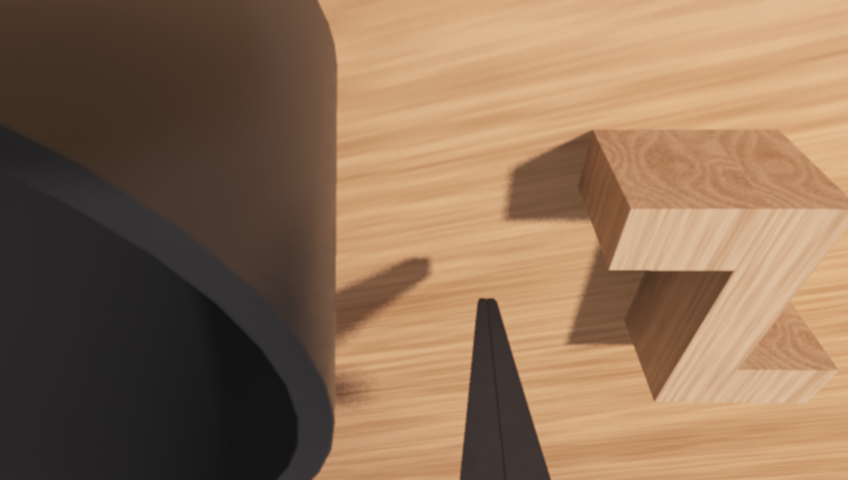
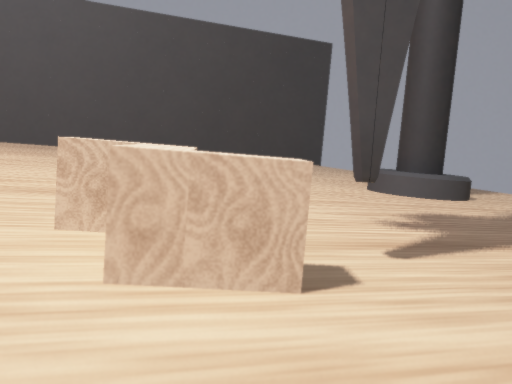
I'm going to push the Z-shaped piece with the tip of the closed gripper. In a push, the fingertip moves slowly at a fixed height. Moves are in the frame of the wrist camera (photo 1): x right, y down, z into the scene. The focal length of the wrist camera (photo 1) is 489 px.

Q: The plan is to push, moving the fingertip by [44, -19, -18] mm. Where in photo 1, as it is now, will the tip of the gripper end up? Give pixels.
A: [701, 228]

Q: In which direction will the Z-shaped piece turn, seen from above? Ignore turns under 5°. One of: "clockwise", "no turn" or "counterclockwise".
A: clockwise
